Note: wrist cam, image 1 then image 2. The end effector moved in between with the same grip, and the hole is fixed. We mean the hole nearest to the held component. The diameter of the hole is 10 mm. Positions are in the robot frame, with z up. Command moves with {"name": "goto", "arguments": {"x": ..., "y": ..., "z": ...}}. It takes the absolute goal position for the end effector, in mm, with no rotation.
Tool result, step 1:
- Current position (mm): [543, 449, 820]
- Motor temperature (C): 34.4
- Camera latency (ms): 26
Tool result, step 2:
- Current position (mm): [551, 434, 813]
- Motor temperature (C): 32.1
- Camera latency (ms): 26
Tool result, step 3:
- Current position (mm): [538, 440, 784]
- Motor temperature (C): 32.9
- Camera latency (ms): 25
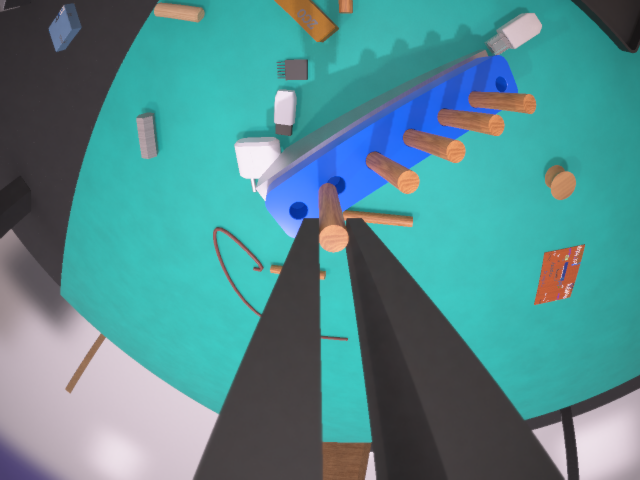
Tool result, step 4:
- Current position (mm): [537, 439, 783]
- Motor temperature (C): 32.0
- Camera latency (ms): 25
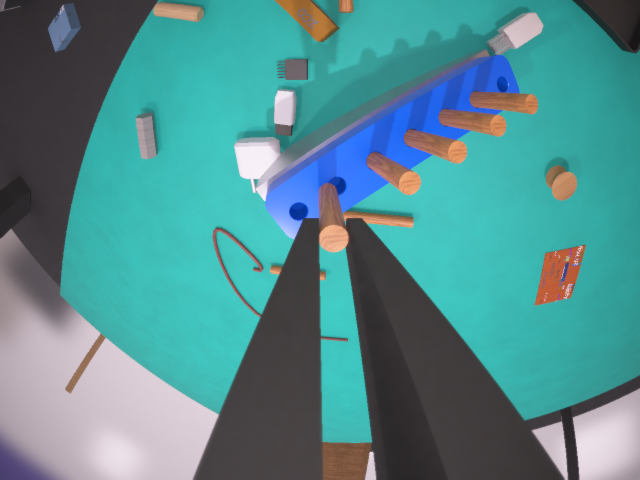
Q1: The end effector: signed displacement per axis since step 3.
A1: [-1, -1, -1]
